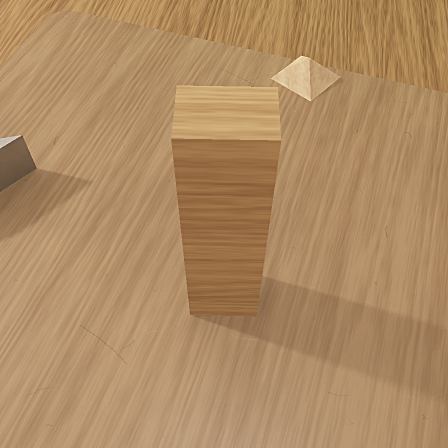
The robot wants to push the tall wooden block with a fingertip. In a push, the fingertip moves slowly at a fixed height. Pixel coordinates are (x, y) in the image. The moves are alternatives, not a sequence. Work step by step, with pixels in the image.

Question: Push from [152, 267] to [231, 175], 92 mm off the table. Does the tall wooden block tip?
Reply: Center of mass: [224, 224]
The push is 92 mm up, and the edge of the base is 15 mm past the center of mass.
Tipping takes table friction over about 0.2, and most tables have more.
Answer: Yes.

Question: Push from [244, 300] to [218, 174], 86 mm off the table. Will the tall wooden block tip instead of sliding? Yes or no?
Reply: Center of mass: [224, 224]
The push is 86 mm up, and the edge of the base is 13 mm past the center of mass.
Tipping takes table friction over about 0.2, and most tables have more.
Answer: Yes
